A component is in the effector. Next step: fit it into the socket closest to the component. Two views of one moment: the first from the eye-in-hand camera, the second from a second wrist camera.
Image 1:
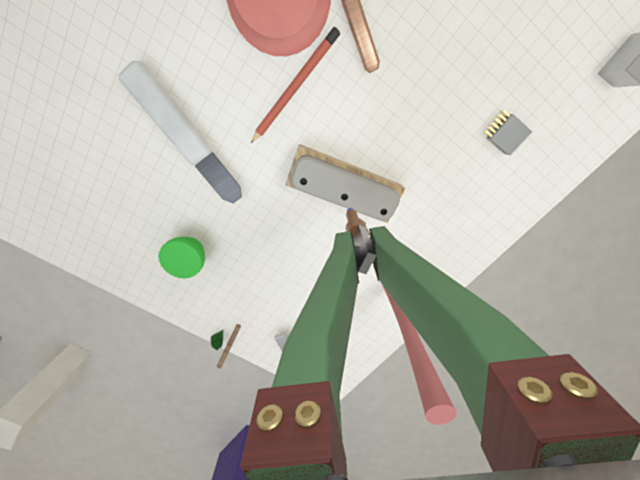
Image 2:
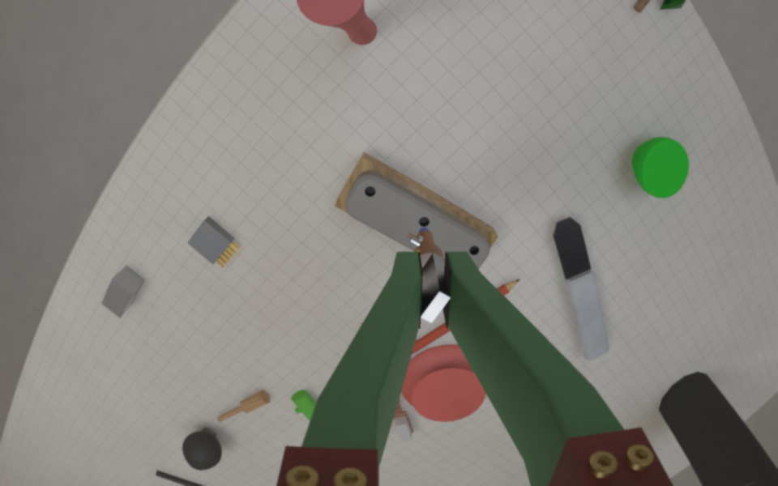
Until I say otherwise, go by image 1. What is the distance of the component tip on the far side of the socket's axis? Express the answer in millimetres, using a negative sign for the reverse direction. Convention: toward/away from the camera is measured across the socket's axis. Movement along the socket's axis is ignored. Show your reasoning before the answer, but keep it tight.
Image 1: leading end at (350, 211), socket at (344, 197)
Image 2: leading end at (424, 232), socket at (424, 221)
Let g be the gap along the axis, d the offset away from image 1's camera, and s the offset to the right in image 1
s ≈ 1.5 mm
In image 1 it looks 10.7 mm out along the axis: 0.29 g + 0.96 d - 0.01 s = 10.7
In image 2 it looks 5.3 mm out along the axis: 0.36 g - 0.93 d - 0.1 s = 5.3
Solving: g = 24.7 mm, d = 3.7 mm
Answer: 3.7

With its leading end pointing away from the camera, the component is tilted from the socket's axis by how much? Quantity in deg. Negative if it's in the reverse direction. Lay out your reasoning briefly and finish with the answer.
If it were straight, the component would be seen about 20° from end-on
It's seen about 21° from end-on
Its back end leans 21 - 20 = 1° away from the camera, so its leading end points toward the camera
Answer: -1
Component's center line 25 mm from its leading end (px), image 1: (354, 225)
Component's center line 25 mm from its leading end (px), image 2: (427, 252)
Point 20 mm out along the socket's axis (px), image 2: (427, 236)
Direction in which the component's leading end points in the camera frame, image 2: [0.02, -0.37, 0.93]
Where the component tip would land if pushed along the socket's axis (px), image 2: (420, 215)
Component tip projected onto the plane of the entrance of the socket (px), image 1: (347, 201)

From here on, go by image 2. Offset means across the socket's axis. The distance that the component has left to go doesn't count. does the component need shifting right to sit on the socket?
yes

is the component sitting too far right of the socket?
no

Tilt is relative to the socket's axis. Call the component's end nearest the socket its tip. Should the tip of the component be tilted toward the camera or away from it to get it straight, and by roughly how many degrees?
Toward the camera, 2°

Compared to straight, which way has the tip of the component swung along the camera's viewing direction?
Away from the camera
